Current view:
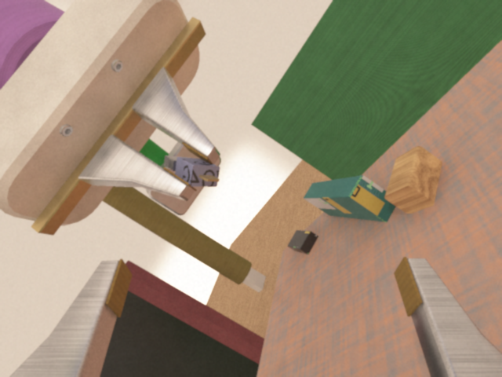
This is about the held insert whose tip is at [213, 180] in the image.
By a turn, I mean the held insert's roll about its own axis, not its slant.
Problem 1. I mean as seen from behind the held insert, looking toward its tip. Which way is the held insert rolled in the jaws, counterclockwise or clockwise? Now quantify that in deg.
Clockwise, 31°

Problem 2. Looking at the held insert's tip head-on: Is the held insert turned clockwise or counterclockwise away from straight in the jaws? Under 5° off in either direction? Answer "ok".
Counterclockwise

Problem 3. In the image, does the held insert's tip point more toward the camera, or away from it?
Toward
